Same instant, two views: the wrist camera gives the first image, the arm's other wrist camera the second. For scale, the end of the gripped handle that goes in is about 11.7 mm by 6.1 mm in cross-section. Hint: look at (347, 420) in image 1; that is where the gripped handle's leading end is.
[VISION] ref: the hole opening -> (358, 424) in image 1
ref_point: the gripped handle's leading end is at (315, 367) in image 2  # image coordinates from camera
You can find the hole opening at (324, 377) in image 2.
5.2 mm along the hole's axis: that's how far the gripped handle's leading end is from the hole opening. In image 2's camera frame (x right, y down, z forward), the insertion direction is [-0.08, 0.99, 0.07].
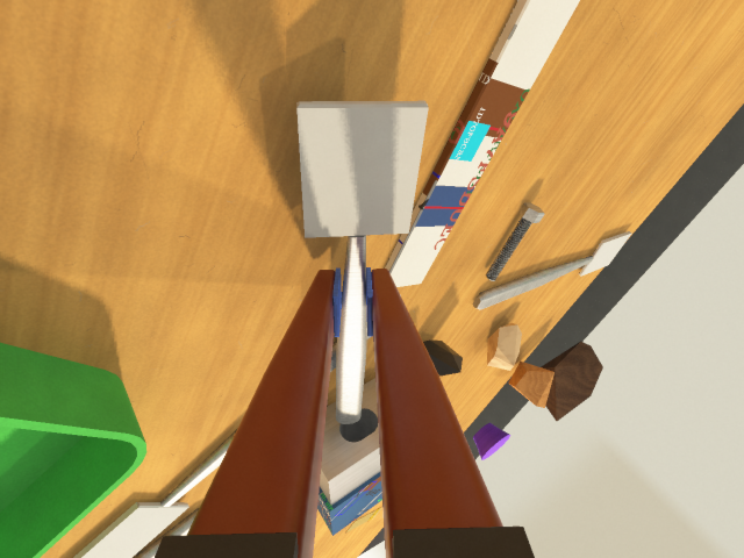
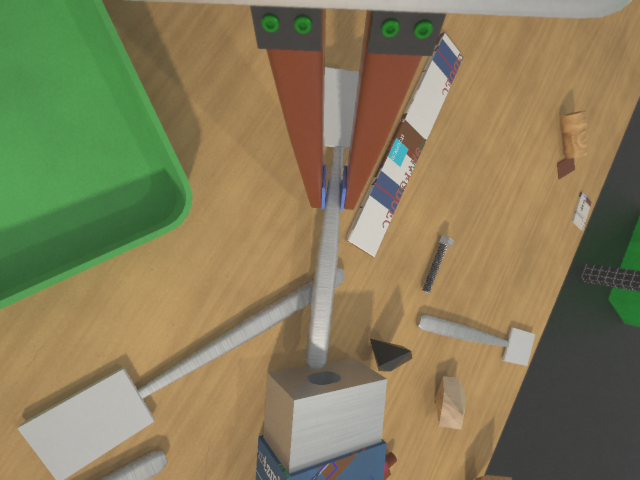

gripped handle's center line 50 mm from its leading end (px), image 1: (350, 362)
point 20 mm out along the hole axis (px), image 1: (359, 406)
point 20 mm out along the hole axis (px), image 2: (327, 341)
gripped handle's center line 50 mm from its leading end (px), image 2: (325, 276)
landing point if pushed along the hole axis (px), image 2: (314, 377)
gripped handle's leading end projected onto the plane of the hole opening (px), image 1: (348, 425)
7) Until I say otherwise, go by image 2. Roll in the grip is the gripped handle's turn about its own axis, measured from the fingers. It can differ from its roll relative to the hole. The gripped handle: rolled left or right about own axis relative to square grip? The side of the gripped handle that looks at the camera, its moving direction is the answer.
right
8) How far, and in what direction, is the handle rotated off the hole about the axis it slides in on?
27 degrees clockwise
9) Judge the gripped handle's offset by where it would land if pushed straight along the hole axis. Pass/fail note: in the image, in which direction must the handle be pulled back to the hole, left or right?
Right
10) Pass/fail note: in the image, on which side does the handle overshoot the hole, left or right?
Left
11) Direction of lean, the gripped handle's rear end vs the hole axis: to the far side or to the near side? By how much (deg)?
far side, 2°
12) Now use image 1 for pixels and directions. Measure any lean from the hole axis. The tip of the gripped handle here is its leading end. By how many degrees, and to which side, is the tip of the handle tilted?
2° to the left
